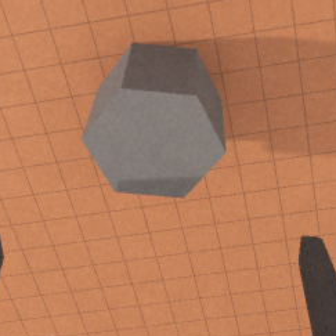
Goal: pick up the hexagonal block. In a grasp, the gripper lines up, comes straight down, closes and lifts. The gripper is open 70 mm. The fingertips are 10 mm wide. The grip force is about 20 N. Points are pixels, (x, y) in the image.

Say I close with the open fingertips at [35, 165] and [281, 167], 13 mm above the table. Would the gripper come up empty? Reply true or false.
true
